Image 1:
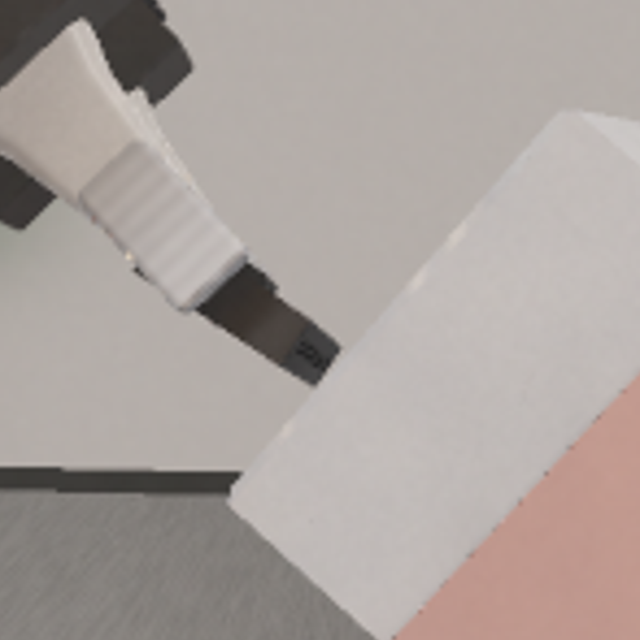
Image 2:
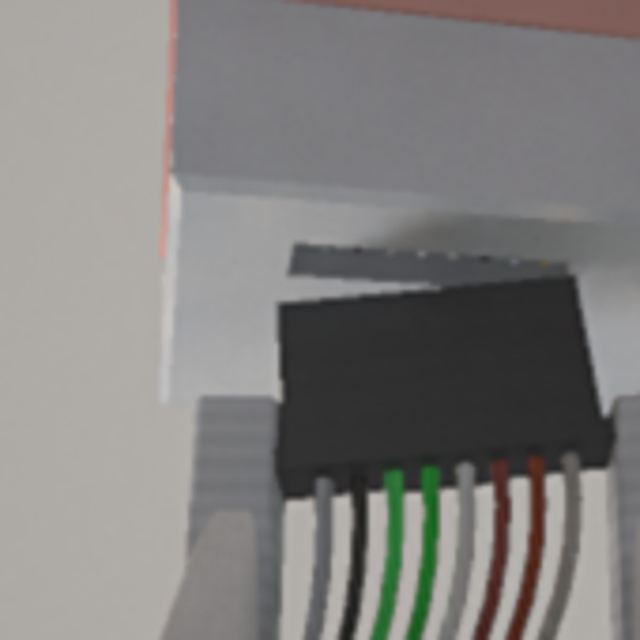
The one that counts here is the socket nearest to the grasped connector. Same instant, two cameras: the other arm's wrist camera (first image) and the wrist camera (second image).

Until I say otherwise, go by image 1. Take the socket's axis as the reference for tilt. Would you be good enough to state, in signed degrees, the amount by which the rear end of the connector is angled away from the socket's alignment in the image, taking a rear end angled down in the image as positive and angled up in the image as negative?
+7.7°

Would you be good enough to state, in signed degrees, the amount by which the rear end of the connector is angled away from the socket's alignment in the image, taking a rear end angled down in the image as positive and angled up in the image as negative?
+7.7°

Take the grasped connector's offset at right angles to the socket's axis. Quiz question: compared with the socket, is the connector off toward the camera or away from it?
Toward it

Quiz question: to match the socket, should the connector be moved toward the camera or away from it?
Away from it

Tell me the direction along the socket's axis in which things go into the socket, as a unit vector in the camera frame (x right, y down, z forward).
[0.74, 0.66, -0.13]

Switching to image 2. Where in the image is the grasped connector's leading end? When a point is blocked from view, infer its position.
(427, 304)

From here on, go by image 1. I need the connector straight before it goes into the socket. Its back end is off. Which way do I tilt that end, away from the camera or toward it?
Toward the camera.

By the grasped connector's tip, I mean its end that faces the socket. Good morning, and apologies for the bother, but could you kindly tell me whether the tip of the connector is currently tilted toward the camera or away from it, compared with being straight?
Toward

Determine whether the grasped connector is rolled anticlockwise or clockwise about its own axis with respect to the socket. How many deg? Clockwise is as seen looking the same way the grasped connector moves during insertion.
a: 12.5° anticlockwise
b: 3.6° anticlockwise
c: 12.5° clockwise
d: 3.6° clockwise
a

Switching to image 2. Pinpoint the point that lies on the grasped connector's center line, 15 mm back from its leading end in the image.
(444, 446)

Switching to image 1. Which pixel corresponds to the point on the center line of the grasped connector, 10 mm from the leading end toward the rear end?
(234, 303)

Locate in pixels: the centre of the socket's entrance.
(352, 376)

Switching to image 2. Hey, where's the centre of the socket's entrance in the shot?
(438, 269)

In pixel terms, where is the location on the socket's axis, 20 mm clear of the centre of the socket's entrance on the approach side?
(447, 470)

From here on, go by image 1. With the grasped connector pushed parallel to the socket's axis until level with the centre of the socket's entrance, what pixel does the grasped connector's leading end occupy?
(344, 383)

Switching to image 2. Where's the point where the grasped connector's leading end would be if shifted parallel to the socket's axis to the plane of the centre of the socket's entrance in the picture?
(425, 264)

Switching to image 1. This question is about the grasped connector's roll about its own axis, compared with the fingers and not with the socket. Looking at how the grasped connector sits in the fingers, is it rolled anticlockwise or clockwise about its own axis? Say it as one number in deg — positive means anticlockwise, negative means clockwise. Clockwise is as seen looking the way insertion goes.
+0.7

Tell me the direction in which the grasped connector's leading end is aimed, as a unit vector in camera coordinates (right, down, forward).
[0.81, 0.55, -0.20]

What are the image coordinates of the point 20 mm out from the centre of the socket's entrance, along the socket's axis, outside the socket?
(207, 249)

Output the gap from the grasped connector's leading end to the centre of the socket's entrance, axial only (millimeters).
4.1 mm

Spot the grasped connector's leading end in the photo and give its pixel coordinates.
(314, 357)

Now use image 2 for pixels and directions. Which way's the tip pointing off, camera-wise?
Away from the camera.

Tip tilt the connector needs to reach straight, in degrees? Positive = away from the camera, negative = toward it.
-7.7°

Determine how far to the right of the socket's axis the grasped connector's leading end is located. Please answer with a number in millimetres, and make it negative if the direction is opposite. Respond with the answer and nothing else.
-1.2

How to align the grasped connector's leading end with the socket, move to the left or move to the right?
right
